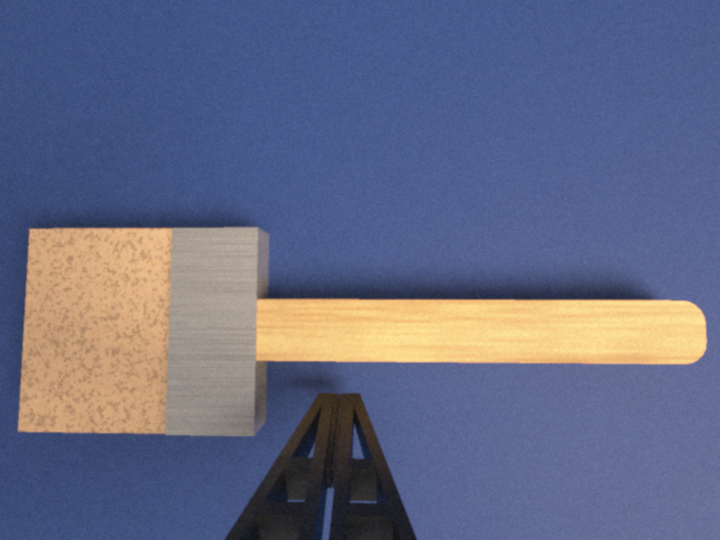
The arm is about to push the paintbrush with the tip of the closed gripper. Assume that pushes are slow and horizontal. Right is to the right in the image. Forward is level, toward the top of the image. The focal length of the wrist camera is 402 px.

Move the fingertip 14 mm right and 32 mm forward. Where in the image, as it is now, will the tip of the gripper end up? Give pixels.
(387, 296)

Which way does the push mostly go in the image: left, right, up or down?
up

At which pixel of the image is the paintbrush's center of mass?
(268, 328)

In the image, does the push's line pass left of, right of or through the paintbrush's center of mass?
Right of it

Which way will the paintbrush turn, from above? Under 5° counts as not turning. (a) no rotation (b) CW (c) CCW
c
